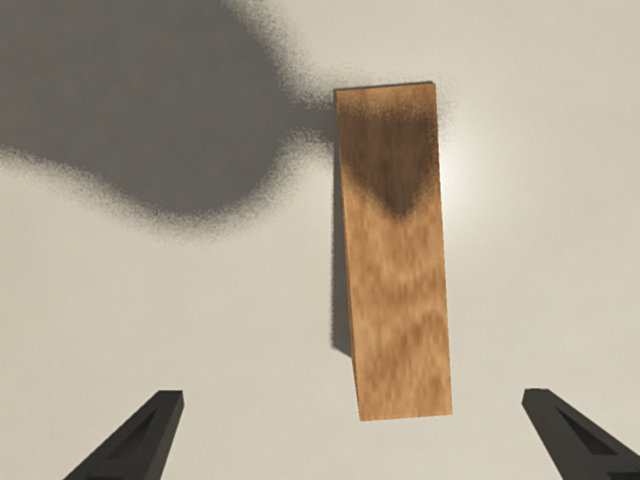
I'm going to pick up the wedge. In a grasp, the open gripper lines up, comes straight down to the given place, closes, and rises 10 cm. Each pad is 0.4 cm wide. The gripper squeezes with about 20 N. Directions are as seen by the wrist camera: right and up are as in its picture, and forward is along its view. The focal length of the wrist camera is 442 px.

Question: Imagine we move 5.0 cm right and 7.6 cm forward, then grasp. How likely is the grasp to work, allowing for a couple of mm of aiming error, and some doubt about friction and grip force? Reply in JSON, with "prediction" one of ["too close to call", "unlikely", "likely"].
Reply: {"prediction": "unlikely"}

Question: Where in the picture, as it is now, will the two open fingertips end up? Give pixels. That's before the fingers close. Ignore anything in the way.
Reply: (372, 328) and (560, 328)

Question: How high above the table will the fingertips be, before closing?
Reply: 1.8 cm

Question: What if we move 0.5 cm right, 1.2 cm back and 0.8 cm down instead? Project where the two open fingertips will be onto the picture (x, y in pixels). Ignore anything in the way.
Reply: (193, 460) and (579, 457)

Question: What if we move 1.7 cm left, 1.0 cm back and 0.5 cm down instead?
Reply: (82, 443) and (461, 440)

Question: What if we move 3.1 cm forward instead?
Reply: (216, 359) and (474, 358)

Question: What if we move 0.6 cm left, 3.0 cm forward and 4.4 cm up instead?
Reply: (194, 205) and (454, 206)

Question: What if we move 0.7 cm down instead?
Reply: (183, 429) and (522, 427)

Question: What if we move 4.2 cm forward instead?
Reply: (225, 349) and (461, 349)

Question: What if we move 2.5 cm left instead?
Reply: (67, 398) and (409, 396)

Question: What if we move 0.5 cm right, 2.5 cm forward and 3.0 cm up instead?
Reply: (228, 254) and (498, 254)
